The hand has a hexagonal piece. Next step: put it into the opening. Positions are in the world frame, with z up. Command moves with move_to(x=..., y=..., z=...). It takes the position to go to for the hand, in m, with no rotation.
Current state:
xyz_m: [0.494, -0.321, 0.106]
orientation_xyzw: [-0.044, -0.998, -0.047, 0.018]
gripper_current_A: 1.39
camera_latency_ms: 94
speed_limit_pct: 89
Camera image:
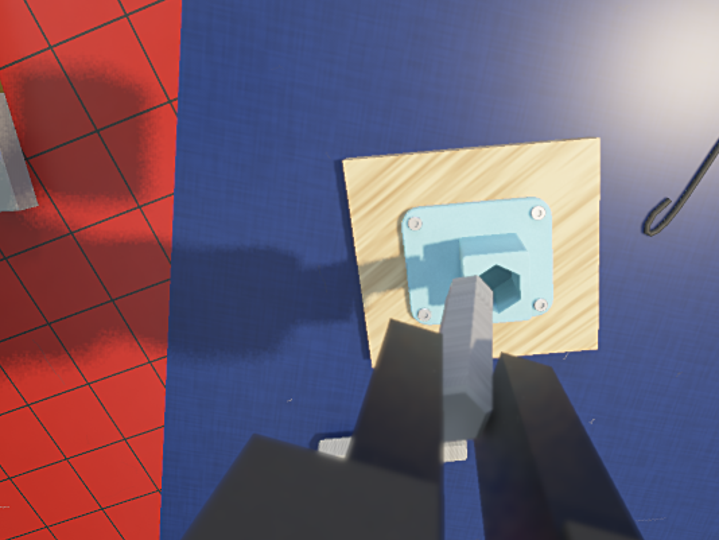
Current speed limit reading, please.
89%
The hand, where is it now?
[0.494, -0.321, 0.106]
